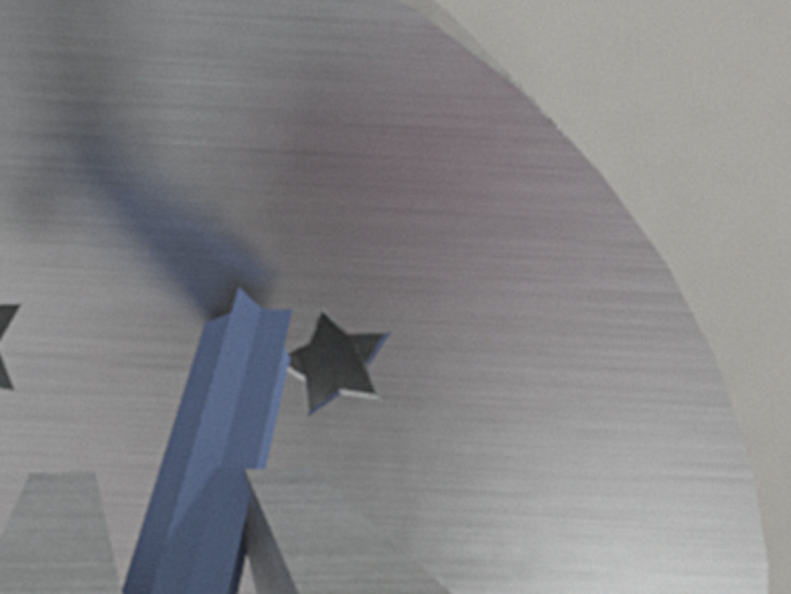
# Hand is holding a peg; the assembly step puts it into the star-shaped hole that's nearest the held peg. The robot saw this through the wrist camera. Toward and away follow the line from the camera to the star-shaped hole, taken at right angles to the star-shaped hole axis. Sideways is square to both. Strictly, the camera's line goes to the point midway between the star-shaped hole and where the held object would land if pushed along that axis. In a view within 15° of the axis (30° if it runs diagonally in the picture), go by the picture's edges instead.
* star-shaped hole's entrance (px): [334, 363]
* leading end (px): [252, 328]
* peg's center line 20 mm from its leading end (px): [218, 455]
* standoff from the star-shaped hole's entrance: 2.2 mm
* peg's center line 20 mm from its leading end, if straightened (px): [295, 446]
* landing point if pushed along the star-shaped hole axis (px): [248, 316]
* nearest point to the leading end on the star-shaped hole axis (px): [339, 375]
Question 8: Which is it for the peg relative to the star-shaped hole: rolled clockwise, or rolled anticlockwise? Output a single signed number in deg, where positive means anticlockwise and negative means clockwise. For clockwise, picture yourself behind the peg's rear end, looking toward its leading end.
4
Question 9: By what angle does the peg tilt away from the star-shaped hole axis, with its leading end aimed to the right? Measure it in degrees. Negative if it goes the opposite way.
17
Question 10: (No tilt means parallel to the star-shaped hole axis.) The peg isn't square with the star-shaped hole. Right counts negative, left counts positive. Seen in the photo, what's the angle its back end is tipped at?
17°
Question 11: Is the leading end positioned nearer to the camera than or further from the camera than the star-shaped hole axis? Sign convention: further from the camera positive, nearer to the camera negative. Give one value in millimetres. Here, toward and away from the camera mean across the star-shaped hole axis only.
-7.3
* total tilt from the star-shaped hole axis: 17°
